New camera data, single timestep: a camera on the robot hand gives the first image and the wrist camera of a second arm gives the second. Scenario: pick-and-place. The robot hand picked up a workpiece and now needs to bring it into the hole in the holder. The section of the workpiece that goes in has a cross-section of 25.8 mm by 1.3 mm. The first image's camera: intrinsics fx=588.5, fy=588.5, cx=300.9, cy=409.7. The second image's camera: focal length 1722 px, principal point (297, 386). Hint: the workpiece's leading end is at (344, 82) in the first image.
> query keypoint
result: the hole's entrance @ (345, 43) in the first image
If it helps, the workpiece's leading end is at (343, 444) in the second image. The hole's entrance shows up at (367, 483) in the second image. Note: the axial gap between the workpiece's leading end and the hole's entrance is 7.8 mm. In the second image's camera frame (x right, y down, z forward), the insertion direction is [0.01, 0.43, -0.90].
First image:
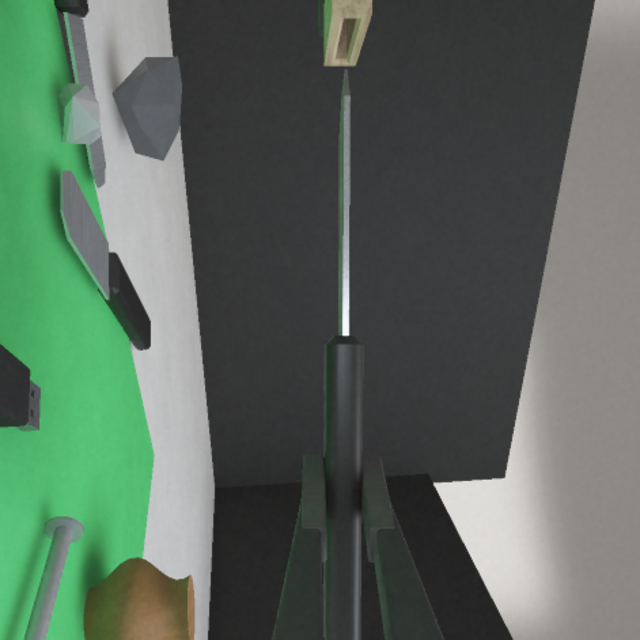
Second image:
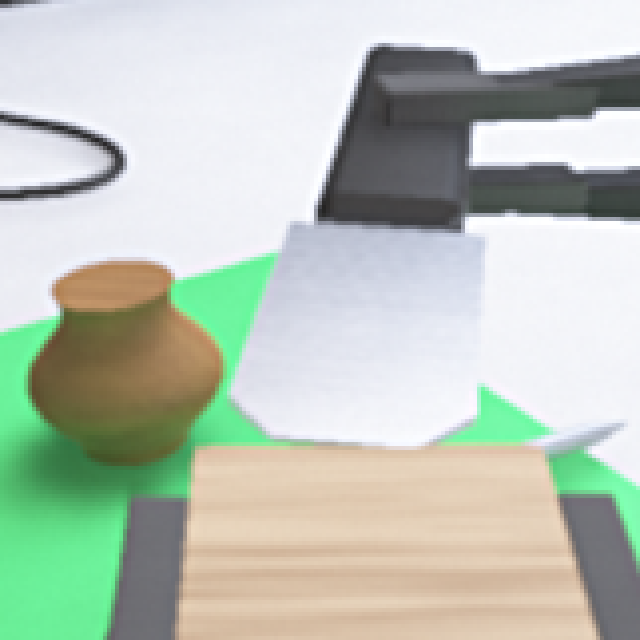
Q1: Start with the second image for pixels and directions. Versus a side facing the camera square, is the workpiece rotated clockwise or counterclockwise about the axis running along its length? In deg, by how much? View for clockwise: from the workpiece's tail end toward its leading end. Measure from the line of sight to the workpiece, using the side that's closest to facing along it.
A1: Clockwise, 7.9°
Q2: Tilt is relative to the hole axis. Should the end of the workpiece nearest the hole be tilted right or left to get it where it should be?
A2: right
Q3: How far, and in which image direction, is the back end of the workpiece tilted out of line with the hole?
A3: 7.3° to the right
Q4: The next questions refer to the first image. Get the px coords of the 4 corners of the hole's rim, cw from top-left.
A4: (344, 19), (357, 19), (345, 62), (335, 62)
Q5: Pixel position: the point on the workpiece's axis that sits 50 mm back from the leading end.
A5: (343, 294)
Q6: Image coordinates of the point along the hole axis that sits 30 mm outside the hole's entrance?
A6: (343, 179)
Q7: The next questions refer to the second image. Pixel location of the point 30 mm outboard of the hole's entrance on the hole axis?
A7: (355, 353)
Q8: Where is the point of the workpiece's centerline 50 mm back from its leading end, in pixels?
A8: (381, 261)
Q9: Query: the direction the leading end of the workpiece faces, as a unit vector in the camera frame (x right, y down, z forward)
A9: [-0.12, 0.43, -0.89]
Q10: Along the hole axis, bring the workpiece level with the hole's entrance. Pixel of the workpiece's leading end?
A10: (346, 482)
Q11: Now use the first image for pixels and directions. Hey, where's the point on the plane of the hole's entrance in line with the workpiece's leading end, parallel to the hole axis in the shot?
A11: (344, 46)
